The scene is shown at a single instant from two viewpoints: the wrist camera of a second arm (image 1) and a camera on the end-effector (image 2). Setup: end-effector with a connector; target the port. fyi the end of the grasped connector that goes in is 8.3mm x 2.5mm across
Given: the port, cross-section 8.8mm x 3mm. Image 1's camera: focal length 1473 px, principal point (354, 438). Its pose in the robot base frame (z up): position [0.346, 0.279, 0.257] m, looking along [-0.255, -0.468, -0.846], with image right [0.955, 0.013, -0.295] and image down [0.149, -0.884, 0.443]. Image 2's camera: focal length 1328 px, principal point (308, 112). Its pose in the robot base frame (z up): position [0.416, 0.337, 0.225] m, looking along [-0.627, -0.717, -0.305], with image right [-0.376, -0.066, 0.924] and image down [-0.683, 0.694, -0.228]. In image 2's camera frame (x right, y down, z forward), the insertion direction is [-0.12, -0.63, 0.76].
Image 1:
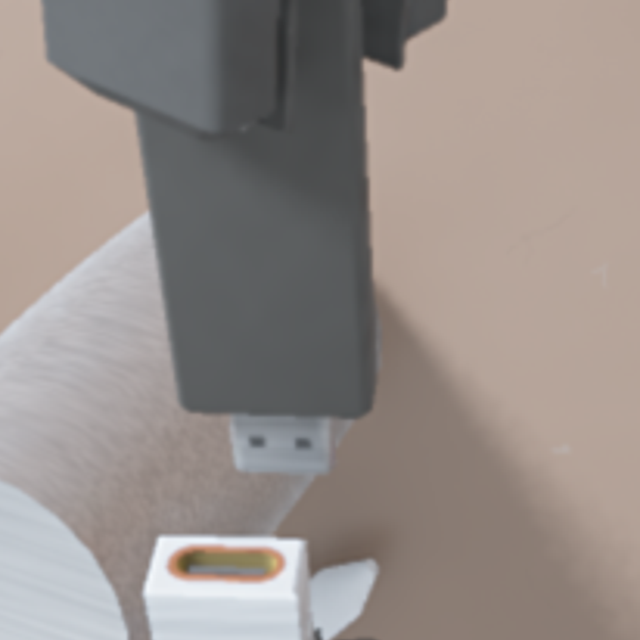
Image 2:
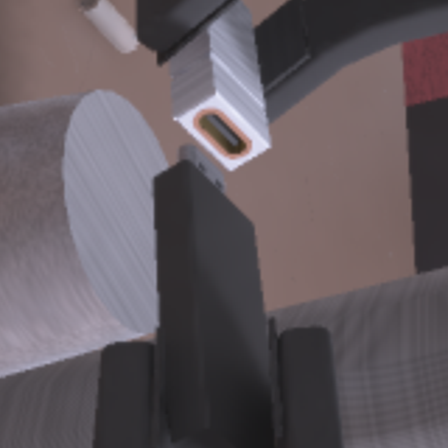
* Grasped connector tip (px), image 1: (285, 465)
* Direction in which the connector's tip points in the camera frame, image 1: [0.05, 0.78, 0.63]
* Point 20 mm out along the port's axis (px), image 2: (233, 236)
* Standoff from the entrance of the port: 11 mm

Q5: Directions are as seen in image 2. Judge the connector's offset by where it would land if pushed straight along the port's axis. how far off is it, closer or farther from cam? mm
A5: closer, 5 mm

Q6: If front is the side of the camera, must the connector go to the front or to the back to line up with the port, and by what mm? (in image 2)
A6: To the back, 5 mm.
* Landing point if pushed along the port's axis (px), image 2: (196, 107)
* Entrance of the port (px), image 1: (226, 563)

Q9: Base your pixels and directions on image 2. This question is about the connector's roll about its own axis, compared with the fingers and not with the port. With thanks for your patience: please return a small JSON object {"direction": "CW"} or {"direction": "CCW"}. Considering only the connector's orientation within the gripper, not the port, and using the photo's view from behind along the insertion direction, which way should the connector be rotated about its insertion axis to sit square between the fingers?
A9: {"direction": "CW"}

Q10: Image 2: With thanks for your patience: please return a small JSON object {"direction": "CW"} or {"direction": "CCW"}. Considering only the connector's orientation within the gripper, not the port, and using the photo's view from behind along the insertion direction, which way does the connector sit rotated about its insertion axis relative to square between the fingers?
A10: {"direction": "CCW"}

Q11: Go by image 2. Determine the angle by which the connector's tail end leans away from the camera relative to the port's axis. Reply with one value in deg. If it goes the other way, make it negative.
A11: 0
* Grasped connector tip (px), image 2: (201, 163)
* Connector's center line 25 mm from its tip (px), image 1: (259, 192)
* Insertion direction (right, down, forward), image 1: [0.05, 0.78, 0.63]
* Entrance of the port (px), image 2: (222, 133)
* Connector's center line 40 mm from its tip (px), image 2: (223, 416)
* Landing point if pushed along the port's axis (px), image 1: (295, 566)

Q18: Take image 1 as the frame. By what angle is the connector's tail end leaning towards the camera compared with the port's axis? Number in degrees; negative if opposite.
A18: 0
